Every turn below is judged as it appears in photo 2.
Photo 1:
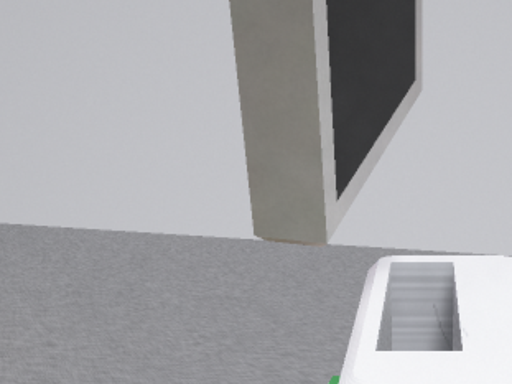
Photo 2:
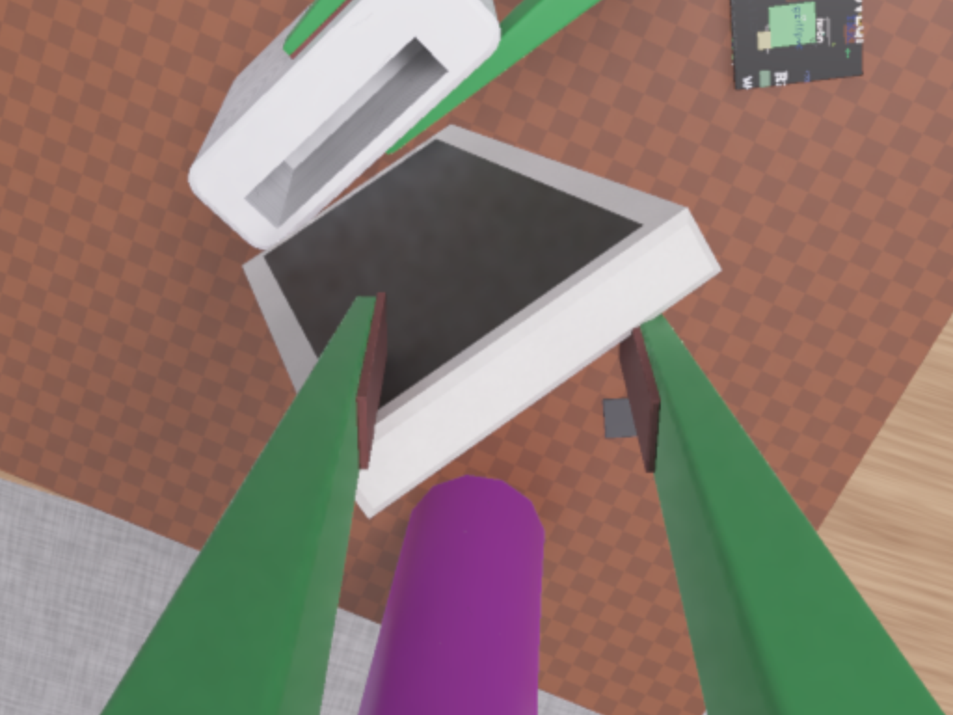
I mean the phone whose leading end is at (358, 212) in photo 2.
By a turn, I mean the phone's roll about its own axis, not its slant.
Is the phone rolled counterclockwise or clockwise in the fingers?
Counterclockwise
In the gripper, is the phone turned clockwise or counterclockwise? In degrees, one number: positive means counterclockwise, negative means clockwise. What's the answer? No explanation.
32
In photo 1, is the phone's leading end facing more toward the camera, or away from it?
Away
